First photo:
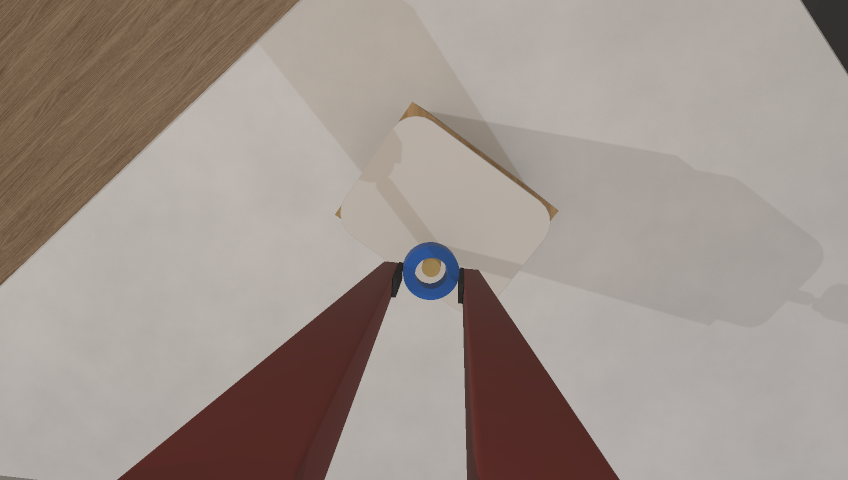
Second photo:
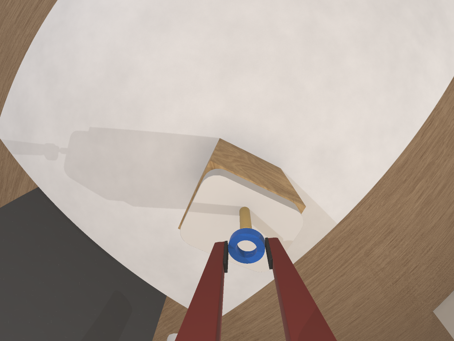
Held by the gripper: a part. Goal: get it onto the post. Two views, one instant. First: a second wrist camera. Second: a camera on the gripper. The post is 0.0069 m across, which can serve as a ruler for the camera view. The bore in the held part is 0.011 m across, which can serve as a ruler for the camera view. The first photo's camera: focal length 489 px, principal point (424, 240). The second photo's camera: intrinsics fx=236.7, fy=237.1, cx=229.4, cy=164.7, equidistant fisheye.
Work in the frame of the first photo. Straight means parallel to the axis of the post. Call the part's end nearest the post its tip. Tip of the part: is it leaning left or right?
Left.

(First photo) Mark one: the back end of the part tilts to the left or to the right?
right

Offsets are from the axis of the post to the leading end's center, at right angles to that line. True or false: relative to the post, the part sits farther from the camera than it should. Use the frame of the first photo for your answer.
False
